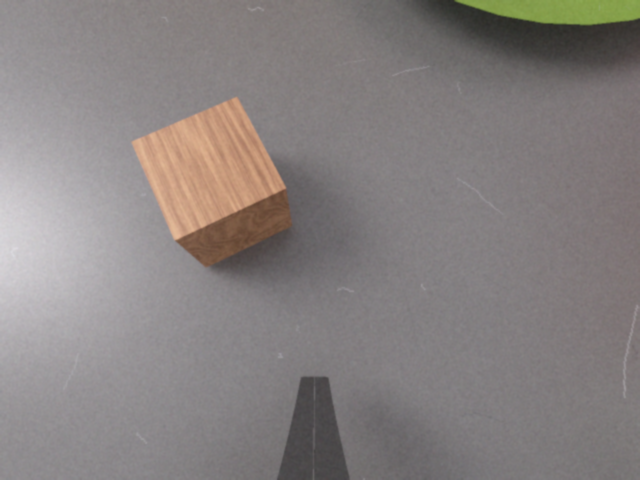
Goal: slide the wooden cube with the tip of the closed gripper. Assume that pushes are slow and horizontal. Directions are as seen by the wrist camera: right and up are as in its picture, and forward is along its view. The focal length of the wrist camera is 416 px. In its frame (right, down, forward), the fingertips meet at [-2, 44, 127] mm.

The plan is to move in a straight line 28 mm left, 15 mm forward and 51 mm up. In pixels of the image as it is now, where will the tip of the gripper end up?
[233, 218]

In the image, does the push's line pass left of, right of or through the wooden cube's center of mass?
Through it

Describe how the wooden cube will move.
It slides along with almost no turn.

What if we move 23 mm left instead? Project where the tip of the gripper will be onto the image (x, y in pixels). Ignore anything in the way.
[239, 382]

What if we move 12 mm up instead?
[314, 342]
